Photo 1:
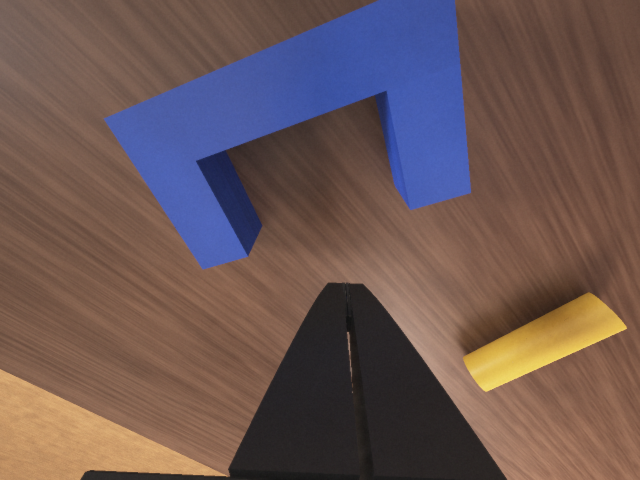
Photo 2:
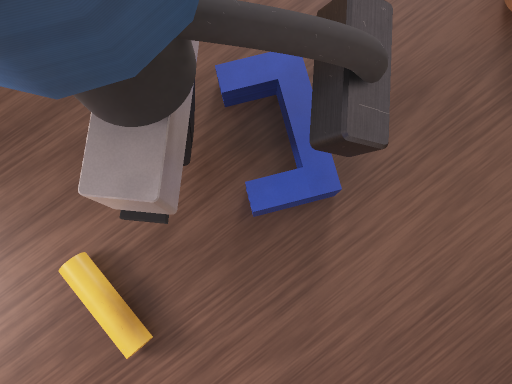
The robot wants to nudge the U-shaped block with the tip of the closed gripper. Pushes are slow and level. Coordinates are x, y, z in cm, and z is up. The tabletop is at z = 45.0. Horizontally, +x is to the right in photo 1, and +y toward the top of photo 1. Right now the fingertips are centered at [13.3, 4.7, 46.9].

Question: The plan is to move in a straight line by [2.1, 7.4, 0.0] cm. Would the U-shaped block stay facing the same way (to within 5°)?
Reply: No.

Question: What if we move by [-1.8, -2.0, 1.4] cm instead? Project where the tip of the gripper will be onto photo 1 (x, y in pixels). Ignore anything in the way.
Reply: [303, 346]

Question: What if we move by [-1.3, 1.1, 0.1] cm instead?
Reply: [315, 270]

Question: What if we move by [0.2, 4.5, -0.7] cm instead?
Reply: [353, 186]

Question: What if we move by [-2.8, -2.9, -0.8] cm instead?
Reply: [288, 322]
